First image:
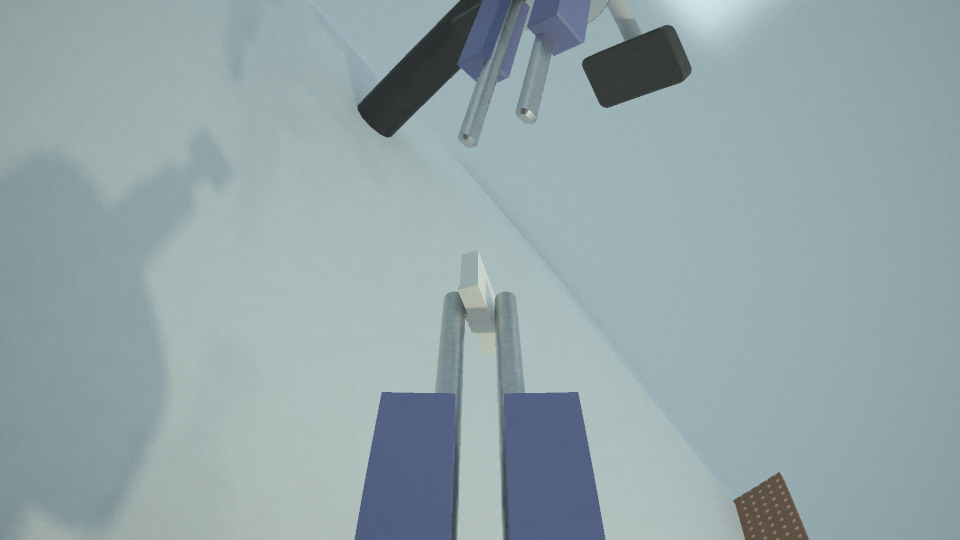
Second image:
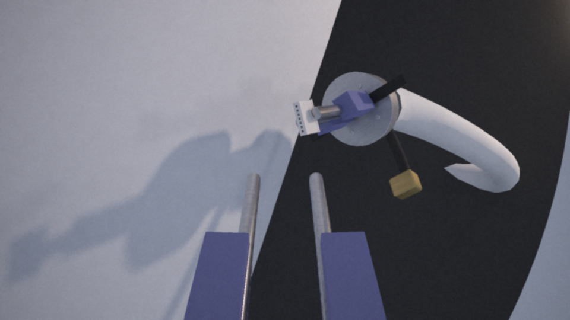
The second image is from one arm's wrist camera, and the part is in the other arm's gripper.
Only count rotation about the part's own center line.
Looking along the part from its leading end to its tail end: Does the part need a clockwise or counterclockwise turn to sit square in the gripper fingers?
counterclockwise
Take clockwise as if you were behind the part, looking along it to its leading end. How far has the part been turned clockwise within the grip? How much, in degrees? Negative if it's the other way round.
-18
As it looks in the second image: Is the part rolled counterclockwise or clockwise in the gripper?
clockwise
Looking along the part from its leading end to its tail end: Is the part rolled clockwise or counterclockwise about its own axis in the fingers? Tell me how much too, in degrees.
18 degrees clockwise
